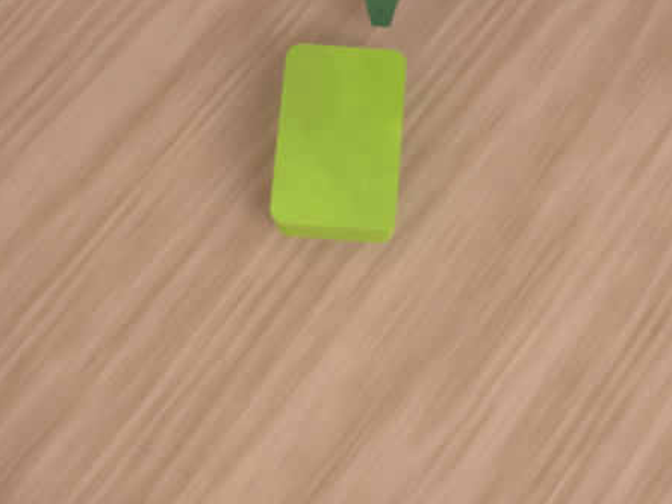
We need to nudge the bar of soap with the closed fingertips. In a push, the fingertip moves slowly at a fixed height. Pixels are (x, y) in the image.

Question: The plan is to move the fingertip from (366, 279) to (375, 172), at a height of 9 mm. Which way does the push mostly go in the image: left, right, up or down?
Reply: up

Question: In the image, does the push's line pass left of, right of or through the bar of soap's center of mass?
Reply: Right of it

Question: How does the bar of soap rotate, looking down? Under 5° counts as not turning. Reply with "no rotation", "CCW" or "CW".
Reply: CCW
